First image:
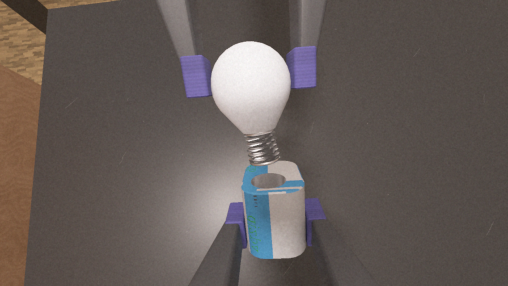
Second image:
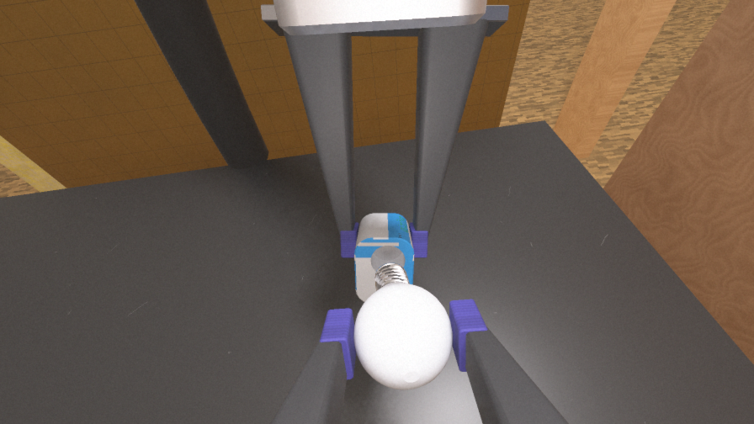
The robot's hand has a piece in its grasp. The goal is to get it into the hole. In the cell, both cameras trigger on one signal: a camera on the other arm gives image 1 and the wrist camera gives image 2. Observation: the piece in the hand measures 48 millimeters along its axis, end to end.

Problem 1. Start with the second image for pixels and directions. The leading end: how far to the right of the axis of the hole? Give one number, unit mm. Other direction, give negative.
1

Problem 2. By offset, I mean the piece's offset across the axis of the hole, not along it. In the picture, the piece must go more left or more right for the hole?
More left

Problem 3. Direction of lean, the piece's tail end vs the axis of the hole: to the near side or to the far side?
far side

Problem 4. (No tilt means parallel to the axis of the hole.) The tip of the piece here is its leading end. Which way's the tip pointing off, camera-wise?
Toward the camera.
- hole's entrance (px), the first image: (268, 180)
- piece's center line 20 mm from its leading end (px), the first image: (256, 116)
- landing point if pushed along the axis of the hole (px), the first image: (266, 177)
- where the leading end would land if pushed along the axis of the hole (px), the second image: (390, 265)
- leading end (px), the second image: (390, 275)

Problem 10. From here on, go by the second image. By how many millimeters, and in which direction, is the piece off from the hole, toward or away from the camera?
3 mm away from the camera

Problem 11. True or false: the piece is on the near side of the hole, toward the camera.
False

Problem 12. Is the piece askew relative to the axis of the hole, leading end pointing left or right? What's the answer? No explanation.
left

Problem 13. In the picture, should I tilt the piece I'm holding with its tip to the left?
No
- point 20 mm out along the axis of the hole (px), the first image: (265, 135)
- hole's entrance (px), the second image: (387, 260)
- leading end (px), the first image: (264, 161)
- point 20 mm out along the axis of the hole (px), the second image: (388, 286)
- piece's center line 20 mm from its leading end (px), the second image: (397, 307)
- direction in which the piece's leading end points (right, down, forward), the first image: [0.18, 0.96, 0.21]
